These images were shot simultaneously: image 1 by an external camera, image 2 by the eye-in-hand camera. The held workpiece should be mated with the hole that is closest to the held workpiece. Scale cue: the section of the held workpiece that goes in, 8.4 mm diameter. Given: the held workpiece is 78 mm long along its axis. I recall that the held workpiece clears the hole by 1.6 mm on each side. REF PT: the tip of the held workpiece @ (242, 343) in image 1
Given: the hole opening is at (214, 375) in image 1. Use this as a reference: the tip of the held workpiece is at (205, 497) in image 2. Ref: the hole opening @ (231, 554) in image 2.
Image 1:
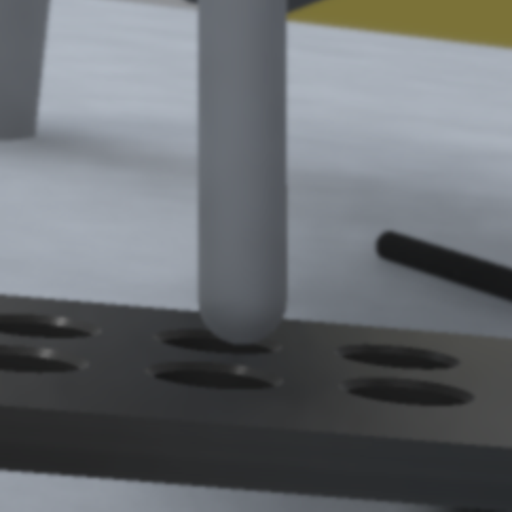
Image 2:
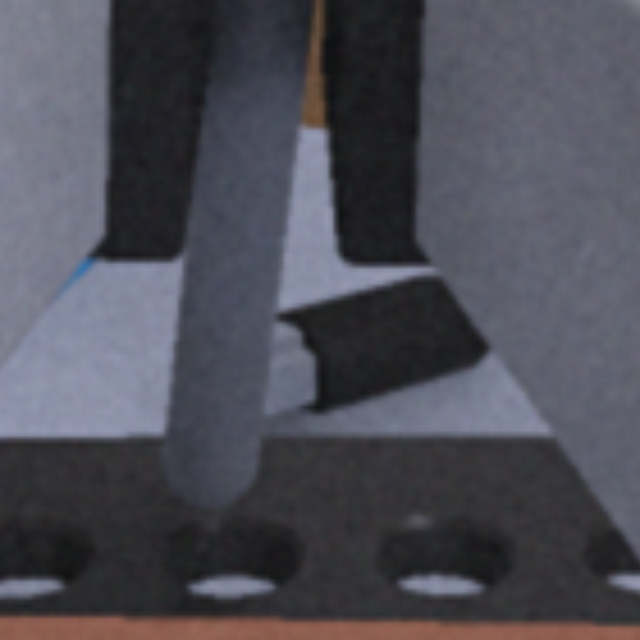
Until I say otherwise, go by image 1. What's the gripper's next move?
Tilt the held workpiece's top 6° right and 10° closer to the camera, pivoting on its lower end. Shift the held workpiece 2.3 mm left and 2.8 mm farther from the camera. Then push it straight in.
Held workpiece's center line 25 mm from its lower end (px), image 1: (242, 75)
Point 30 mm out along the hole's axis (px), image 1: (246, 57)
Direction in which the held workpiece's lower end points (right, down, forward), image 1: [0.02, 0.99, -0.17]
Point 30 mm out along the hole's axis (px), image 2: (232, 217)
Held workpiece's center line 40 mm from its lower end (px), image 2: (254, 81)
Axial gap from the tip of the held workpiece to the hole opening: 3.7 mm
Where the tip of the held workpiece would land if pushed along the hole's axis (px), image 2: (205, 537)
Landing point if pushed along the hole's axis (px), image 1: (238, 382)
